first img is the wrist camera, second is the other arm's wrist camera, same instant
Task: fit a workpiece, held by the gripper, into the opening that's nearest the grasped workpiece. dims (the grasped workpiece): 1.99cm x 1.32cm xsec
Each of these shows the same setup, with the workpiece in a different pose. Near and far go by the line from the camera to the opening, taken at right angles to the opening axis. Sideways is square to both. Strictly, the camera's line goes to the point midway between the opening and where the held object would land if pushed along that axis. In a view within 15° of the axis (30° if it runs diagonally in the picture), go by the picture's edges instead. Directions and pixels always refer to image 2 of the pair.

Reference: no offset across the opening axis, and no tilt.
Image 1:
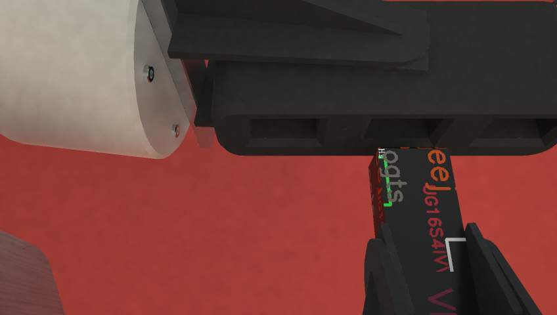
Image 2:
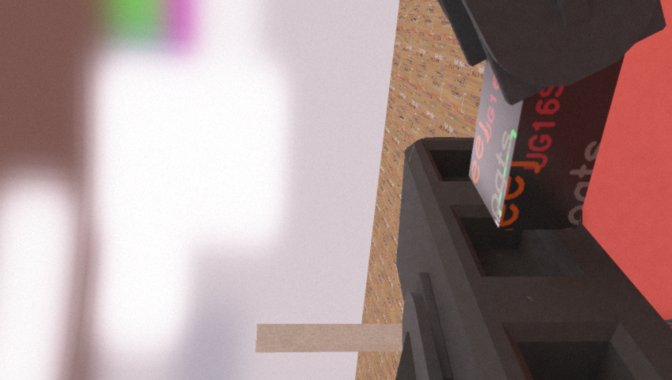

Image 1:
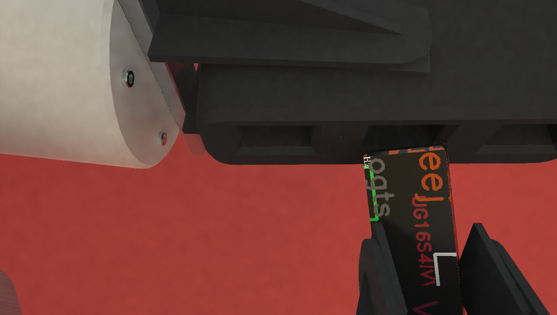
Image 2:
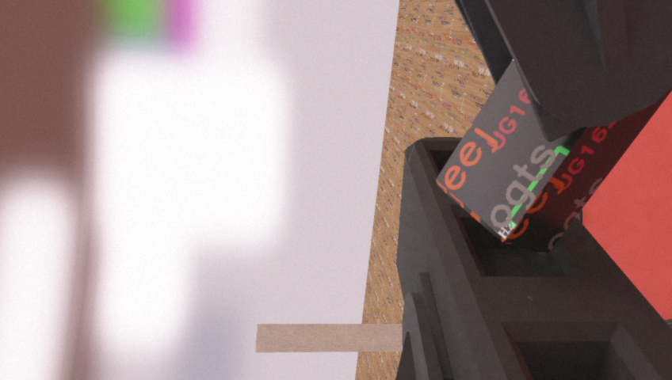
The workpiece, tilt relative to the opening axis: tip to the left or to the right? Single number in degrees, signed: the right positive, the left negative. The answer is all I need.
-23
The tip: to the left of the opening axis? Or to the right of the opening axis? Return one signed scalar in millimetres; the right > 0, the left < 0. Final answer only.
-4.6
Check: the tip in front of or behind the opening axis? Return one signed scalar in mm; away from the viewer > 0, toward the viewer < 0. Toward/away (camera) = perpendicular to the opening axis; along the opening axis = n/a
-3.6
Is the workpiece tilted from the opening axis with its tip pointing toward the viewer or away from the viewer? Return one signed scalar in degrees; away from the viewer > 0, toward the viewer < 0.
-18
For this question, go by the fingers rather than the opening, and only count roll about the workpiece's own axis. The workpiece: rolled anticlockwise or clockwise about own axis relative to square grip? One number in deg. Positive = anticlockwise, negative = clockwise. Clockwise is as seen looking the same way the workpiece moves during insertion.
24
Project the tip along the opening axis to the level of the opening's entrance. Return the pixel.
[483, 241]
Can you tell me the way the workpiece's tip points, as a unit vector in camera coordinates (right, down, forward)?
[-0.48, 0.83, 0.29]
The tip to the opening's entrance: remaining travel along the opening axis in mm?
4.9 mm

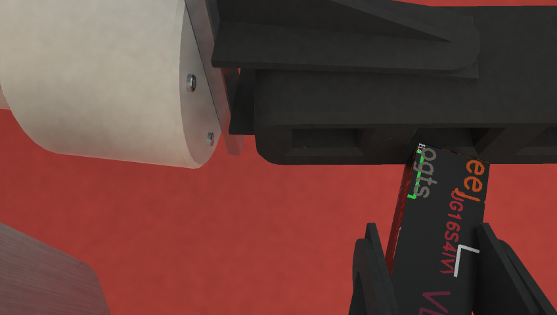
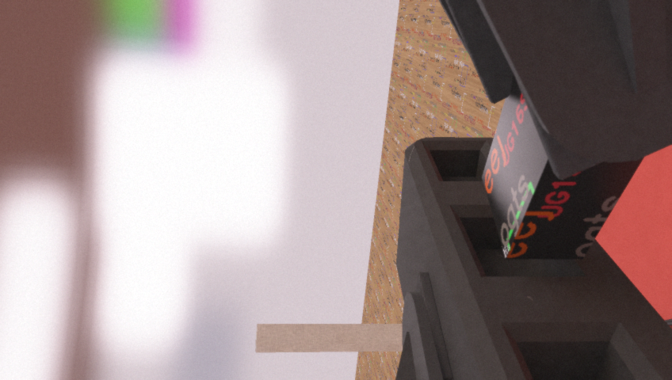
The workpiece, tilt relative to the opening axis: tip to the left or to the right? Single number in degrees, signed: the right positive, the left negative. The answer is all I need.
-7
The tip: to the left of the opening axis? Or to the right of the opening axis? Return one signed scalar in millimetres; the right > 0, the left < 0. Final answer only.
2.3
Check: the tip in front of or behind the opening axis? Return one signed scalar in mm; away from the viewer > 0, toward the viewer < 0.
-0.2
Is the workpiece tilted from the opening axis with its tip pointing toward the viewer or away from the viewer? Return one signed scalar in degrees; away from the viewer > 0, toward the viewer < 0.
17
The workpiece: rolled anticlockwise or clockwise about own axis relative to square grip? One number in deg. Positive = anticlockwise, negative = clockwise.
0
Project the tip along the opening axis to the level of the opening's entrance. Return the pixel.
[522, 239]
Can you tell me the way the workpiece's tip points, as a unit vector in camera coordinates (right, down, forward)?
[0.00, 0.69, 0.72]
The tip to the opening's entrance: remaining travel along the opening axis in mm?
4.8 mm
